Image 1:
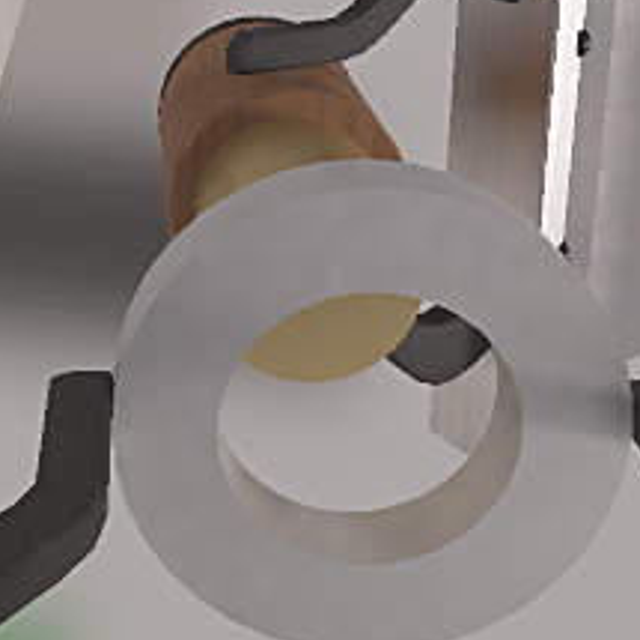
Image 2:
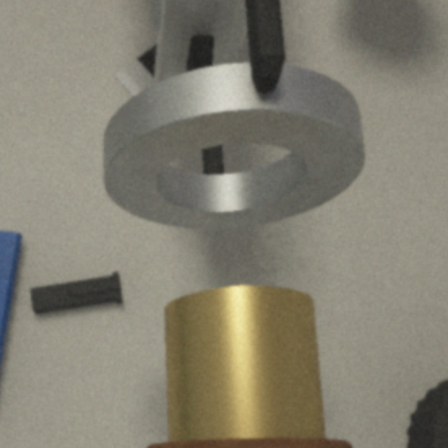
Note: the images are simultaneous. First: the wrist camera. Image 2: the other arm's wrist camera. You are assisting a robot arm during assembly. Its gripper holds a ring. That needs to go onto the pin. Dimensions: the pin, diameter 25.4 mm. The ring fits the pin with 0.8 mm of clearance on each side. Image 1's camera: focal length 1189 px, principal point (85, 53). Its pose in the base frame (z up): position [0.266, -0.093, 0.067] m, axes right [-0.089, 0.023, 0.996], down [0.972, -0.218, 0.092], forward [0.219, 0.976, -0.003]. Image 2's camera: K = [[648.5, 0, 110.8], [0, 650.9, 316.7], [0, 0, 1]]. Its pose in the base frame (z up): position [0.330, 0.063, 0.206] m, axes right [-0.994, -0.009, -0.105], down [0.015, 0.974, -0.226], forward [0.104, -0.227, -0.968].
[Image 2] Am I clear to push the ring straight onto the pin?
Yes. It's lined up and straight, so guide it straight on.
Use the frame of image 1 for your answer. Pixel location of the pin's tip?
(313, 282)
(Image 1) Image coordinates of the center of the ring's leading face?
(353, 387)
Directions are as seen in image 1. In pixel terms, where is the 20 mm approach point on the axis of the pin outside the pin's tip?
(341, 367)
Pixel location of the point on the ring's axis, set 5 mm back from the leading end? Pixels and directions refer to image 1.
(363, 414)
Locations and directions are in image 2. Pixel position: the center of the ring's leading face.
(230, 181)
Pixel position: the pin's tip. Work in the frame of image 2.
(237, 307)
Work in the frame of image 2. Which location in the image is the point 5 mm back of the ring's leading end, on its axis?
(228, 156)
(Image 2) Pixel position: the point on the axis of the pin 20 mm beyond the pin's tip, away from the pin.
(231, 200)
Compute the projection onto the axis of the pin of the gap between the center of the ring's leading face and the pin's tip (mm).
24
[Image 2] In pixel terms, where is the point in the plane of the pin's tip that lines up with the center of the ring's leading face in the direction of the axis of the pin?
(237, 306)
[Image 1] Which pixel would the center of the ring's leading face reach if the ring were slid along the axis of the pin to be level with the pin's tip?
(317, 283)
